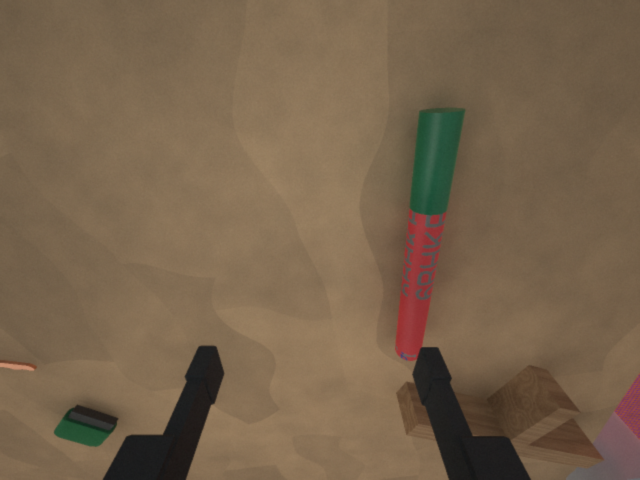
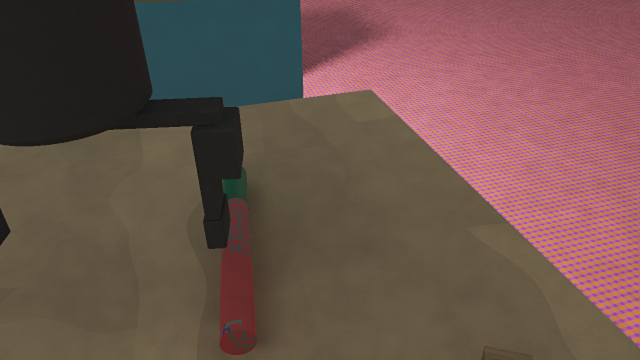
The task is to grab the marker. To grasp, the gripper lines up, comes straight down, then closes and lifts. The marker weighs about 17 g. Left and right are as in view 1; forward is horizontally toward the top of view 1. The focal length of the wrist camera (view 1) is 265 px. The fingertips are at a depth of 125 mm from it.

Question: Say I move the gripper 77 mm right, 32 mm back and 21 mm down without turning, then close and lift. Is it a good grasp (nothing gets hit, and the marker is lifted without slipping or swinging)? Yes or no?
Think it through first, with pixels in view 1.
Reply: Open fingertips: (369, 361) and (522, 362)
Their height above the table: 19 mm
Way in: clear.
Between the pads: nothing. They close 3 mm short of it.
Answer: No

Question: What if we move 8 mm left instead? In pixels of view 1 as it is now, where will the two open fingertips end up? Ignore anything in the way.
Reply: (203, 360) and (398, 361)

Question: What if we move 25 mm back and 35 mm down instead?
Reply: (246, 335) and (391, 336)

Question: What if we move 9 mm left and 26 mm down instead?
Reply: (220, 318) and (385, 319)

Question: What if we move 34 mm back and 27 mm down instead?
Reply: (245, 355) and (392, 356)
